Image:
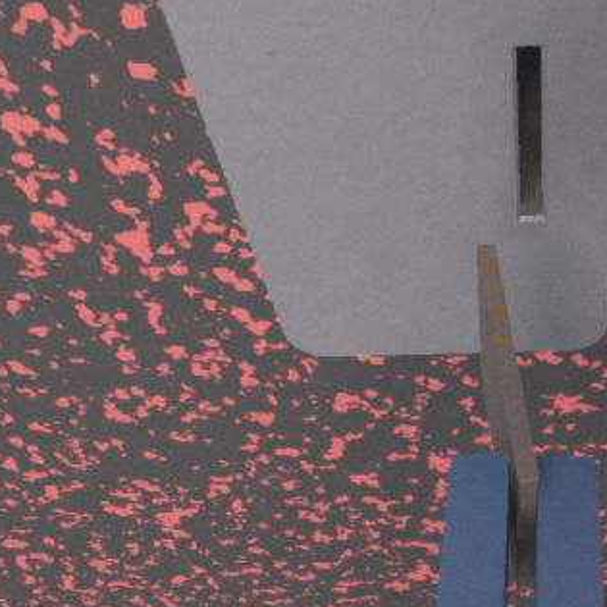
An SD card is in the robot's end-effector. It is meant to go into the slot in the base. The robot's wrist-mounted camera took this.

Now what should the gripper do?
Swing the SD card's back end 8° left, pivoting on its leading end. Turn it 2° counterclockwise, as seen from its back end. Shift the SD card 5.3 mm right and 10.3 mm closer to the camera. Then push it straight in.
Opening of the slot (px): [530, 142]
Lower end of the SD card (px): [487, 316]
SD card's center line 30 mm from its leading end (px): [523, 523]
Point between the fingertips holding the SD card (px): [522, 507]
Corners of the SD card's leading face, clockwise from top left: [476, 244], [494, 242], [496, 375], [481, 377]
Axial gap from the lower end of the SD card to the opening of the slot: 18.6 mm
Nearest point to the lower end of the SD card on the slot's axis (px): [531, 255]
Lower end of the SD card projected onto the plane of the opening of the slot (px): [489, 206]
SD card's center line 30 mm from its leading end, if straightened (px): [484, 528]
